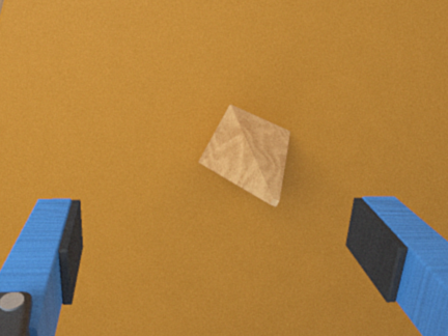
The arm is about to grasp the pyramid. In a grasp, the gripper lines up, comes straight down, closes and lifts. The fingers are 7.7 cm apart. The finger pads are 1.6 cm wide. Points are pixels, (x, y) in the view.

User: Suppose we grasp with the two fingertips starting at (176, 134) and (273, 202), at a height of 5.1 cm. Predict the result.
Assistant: It's held firmly, and lifts cleanly.
